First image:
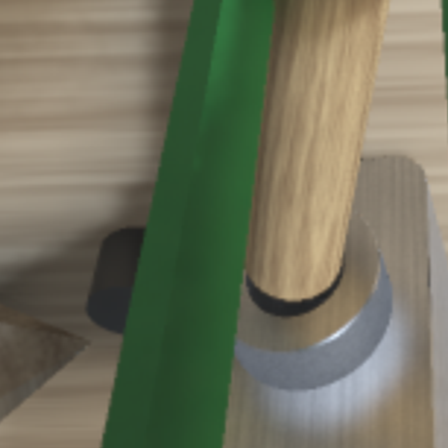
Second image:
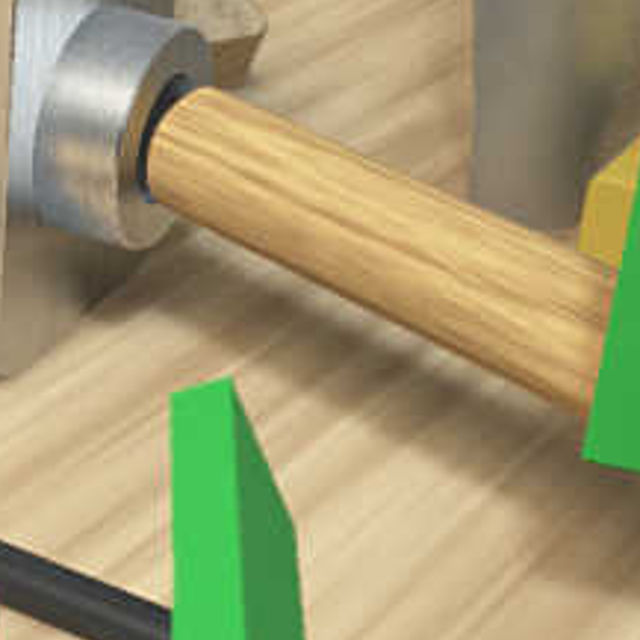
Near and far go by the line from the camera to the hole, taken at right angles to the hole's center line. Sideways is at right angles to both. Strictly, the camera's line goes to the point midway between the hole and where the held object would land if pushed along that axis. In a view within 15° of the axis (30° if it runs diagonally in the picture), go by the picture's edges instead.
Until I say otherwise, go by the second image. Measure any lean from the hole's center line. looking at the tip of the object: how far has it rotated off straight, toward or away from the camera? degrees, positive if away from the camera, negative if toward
+17°
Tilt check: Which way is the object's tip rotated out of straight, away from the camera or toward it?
The tip is rotated 17° away from the camera.
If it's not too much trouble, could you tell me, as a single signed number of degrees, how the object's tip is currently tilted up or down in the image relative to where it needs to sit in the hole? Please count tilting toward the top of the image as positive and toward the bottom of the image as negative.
+8°
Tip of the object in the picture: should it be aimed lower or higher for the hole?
lower
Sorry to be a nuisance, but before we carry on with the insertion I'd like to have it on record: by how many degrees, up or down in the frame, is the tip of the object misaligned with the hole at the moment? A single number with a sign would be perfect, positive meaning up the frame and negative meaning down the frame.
+8°
